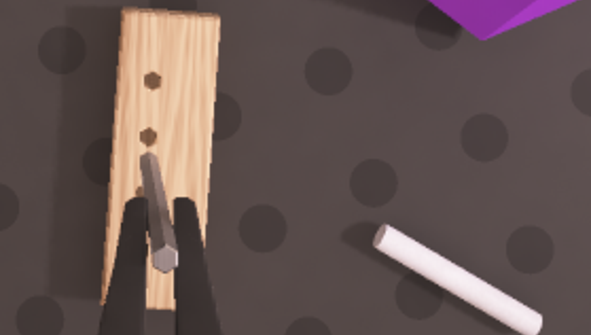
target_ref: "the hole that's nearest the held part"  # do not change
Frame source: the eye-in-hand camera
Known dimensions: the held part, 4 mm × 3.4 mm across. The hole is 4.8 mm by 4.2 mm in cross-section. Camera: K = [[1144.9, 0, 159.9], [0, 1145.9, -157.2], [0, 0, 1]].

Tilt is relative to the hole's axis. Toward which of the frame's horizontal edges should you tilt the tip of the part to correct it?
Toward the top edge
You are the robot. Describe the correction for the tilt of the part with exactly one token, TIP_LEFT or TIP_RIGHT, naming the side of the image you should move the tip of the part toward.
TIP_RIGHT
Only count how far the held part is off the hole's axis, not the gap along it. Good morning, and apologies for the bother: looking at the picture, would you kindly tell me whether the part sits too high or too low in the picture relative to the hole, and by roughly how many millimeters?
Too low, by 4 mm
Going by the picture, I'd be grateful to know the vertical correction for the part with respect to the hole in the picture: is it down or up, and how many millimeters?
Up, 4 mm
